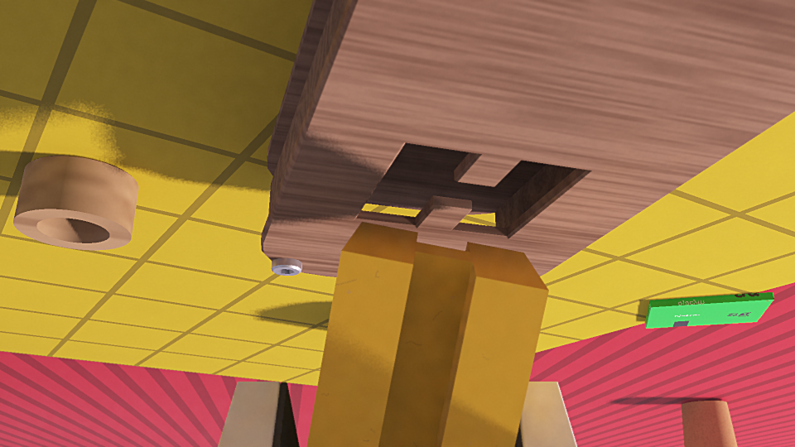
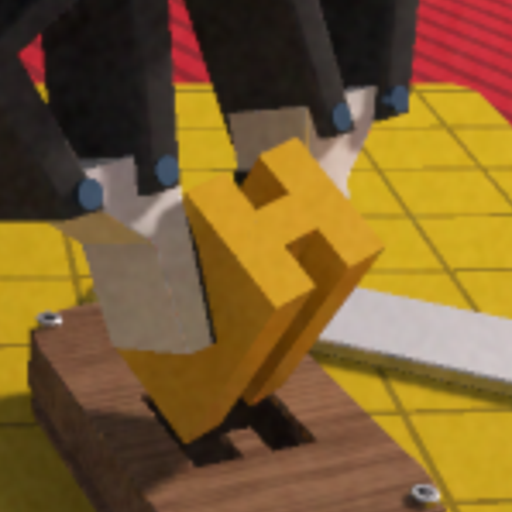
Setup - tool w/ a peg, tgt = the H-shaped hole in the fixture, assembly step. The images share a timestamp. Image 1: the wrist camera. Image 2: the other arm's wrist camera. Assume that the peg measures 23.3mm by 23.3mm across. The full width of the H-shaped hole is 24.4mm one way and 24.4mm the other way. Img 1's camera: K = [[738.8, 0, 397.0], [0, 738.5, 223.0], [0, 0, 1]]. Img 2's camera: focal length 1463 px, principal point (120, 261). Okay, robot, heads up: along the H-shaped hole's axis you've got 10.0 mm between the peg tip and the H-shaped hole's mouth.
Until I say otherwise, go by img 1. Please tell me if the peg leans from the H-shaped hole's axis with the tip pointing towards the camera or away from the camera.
towards

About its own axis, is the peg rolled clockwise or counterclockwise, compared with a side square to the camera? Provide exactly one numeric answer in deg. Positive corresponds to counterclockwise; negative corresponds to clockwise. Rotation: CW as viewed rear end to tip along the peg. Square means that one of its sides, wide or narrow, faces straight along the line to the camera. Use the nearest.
-3

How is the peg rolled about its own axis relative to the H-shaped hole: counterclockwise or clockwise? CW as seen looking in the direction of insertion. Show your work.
Across its tip, its midline runs from (352, 234) to (534, 269)
Matched to the H-shaped hole, that would run from (353, 239) to (527, 263)
So it's rolled about 17° counterclockwise
Answer: counterclockwise

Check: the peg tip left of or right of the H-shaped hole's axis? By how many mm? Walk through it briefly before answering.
Tip at (443, 251), H-shaped hole at (463, 197)
Gap along the axis ≈ 10.0 mm
Pushed straight in, it lands at (441, 180)
Its miss has a component of 21.3 px left
Scale that way ≈ 7.46 px/mm
Offset = 21.3 / 7.46 = 2.9 mm
Answer: 2.9 mm left

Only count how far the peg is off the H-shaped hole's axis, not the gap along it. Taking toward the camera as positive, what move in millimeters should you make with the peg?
-5.8 mm

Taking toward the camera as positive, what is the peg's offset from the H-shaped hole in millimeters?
5.8 mm

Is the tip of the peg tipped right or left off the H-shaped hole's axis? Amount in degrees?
13° right

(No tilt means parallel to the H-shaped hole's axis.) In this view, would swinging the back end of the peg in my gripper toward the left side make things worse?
Yes
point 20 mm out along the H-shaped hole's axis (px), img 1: (469, 340)
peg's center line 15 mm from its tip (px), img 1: (421, 364)
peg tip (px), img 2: (197, 364)
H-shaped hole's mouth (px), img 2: (226, 417)
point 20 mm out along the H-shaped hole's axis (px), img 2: (235, 324)
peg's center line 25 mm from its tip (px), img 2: (237, 299)
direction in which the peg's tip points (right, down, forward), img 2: [-0.23, 0.51, 0.83]
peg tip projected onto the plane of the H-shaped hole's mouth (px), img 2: (193, 410)

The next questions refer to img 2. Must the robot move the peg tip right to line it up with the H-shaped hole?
yes

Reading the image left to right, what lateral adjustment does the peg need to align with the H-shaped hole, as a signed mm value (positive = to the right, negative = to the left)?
+6.3 mm
